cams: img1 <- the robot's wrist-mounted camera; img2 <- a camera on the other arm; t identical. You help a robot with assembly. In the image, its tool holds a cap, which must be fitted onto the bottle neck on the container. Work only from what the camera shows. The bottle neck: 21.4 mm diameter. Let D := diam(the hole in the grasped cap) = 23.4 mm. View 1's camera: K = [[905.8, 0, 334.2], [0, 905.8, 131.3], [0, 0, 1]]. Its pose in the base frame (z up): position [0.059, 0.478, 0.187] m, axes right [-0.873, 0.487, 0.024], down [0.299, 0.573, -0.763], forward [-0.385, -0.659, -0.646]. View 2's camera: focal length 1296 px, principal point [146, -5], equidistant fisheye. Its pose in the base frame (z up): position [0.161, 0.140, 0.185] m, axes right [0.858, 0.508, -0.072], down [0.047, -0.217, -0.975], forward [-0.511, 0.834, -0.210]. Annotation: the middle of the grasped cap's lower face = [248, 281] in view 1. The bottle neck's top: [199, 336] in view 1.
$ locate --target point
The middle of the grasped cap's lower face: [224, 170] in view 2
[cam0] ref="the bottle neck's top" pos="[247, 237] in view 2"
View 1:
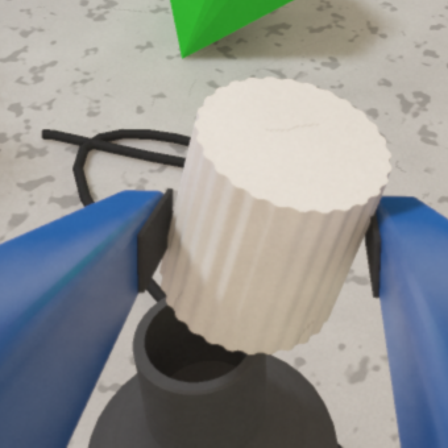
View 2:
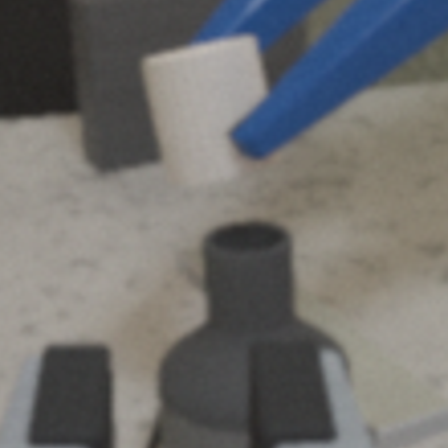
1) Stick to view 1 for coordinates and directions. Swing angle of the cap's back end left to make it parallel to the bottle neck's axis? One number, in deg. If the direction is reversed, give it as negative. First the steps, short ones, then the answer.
Bottom at [248, 281]
20 mm back along its center line: [279, 187]
If it were straight, that would be at [242, 186]
The difference has a component of 36.4 px right
At about 7.21 px/mm, that's 36.4 / 7.21 = 5.0 mm
Its back end leans asin(5.0 / 20) = 14° that way, so its bottom points left
=> 14

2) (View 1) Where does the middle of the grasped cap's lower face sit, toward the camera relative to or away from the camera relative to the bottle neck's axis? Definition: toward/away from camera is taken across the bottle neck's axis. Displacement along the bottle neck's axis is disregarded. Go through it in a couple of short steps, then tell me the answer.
View 1: bottom at [248, 281], bottle neck at [199, 336]
View 2: bottom at [224, 170], bottle neck at [247, 237]
Let g be the gap along the axis, d the offset away from view 1's camera, and s the offset to the right in view 1
s ≈ 8.5 mm
In view 1 it looks 7.1 mm out along the axis: 0.61 g + 0.79 d - 0.04 s = 7.1
In view 2 it looks 15.9 mm out along the axis: 0.92 g - 0.26 d + 0.29 s = 15.9
Solving: g = 14.2 mm, d = -1.5 mm
=> toward

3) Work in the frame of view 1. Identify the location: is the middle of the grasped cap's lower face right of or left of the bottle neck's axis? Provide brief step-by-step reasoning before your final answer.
Bottom at [248, 281], bottle neck at [199, 336]
Gap along the axis ≈ 14.2 mm
Pushed straight on, it lands at [251, 338]
Its miss has a component of 52.4 px right
Scale that way ≈ 6.2 px/mm
Offset = 52.4 / 6.2 = 8.5 mm
=> right
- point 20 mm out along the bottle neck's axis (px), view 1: [189, 253]
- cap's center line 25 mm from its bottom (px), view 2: [201, 66]
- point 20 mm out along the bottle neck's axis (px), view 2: [242, 156]
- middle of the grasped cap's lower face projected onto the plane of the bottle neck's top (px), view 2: [227, 226]

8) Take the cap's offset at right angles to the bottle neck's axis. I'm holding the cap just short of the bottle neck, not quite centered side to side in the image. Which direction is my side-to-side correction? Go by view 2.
Rightward.

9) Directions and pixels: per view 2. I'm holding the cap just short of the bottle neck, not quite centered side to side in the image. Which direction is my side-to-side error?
Leftward.

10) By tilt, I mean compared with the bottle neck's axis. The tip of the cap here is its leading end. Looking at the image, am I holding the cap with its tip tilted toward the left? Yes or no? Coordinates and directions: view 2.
No

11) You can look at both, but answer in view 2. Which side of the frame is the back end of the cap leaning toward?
Left

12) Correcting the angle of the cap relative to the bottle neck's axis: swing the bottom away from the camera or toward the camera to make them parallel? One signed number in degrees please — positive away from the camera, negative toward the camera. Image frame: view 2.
12

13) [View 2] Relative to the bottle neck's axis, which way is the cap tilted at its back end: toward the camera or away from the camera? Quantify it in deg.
away, 12°
